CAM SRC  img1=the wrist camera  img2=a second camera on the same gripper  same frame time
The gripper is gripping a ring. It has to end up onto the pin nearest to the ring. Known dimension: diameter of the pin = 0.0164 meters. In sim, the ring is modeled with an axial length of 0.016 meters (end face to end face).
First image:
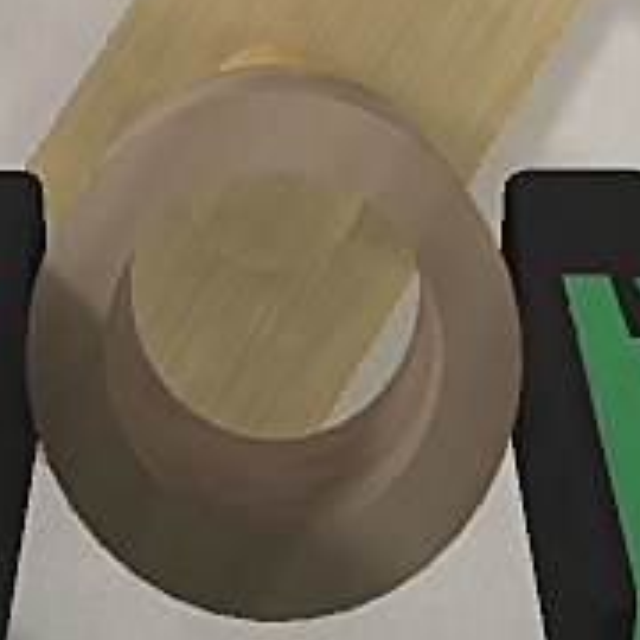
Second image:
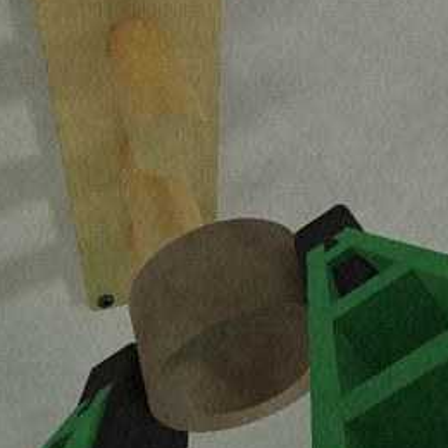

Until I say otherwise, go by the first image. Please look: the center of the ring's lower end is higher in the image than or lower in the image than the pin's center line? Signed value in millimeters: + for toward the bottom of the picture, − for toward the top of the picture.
1.4
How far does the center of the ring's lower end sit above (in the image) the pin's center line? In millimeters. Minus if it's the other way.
-1.4
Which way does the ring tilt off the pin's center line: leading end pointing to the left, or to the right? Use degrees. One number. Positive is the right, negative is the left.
0
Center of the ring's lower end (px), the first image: (274, 283)
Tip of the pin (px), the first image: (274, 173)
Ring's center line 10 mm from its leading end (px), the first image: (273, 322)
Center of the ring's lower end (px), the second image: (218, 282)
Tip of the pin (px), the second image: (173, 146)
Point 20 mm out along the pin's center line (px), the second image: (199, 218)
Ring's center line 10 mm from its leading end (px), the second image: (238, 337)
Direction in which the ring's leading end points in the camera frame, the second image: [-0.31, -0.56, 0.77]
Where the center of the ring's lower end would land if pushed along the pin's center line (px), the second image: (170, 142)
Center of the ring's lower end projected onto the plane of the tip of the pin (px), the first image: (273, 189)
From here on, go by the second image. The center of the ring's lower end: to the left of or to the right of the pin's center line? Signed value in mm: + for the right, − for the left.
-0.4
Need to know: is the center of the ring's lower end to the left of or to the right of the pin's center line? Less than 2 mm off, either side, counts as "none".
none
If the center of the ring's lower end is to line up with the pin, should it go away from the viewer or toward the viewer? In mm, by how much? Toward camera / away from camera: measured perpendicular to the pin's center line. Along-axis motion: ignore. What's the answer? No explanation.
1.3 mm away
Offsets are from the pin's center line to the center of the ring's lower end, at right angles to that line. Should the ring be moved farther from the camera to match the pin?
Yes
